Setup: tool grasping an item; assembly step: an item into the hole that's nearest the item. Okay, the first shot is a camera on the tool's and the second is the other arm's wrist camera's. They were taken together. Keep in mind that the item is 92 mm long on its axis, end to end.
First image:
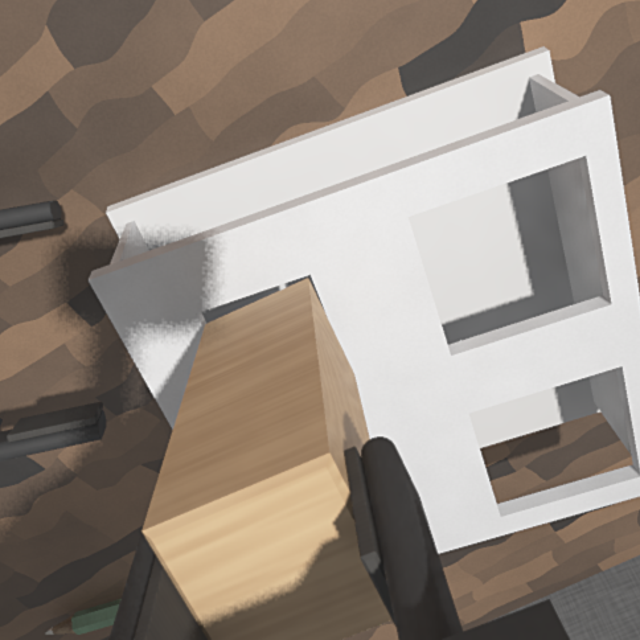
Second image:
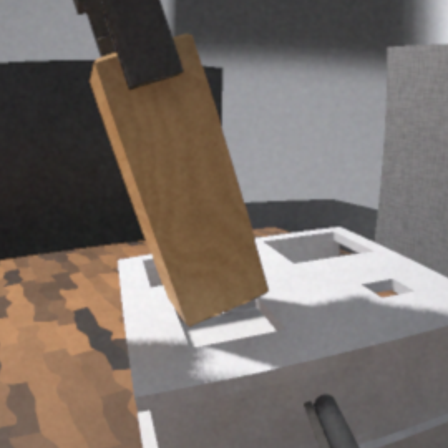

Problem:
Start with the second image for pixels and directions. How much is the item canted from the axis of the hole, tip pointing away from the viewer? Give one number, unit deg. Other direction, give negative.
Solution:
1
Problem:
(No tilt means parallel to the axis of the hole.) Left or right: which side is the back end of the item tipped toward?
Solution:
Left
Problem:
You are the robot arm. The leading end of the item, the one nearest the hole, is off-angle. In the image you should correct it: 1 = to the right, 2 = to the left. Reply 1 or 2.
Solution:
2
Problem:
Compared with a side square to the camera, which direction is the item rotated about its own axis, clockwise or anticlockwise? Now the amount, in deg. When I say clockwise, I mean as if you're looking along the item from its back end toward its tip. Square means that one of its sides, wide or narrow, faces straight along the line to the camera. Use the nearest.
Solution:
12° anticlockwise
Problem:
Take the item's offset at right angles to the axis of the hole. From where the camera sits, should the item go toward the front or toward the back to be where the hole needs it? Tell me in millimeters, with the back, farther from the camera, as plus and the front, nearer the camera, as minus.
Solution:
-2.1 mm
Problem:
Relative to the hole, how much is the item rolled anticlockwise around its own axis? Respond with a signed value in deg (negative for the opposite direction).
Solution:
5
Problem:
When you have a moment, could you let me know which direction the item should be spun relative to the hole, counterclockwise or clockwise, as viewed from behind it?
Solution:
Clockwise
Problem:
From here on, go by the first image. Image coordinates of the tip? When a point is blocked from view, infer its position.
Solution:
(280, 347)
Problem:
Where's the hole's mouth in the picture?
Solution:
(273, 342)
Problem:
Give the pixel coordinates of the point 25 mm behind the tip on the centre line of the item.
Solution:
(280, 386)
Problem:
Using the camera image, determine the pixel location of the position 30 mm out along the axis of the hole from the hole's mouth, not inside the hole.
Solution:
(277, 407)
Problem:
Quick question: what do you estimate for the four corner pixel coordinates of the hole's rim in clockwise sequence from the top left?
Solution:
(195, 313), (310, 274), (348, 369), (240, 403)
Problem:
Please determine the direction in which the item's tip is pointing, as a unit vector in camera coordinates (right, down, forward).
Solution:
[0.00, -0.26, 0.97]
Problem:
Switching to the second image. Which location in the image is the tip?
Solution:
(216, 298)
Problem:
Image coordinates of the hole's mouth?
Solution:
(226, 318)
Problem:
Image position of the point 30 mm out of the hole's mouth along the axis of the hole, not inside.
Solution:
(219, 241)
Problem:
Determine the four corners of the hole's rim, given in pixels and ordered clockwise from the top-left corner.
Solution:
(174, 309), (255, 295), (286, 328), (189, 347)
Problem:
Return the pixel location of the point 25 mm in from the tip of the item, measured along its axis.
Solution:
(195, 236)
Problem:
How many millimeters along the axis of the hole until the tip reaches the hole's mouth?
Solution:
7.8 mm
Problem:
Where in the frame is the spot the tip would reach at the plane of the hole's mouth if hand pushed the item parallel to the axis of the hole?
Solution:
(218, 317)
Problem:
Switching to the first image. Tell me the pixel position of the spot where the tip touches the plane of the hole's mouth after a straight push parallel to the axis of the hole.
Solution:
(279, 332)
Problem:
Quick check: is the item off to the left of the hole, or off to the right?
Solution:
It's off to the right.
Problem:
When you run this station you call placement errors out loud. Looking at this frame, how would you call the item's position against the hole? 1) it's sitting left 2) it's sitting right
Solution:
2
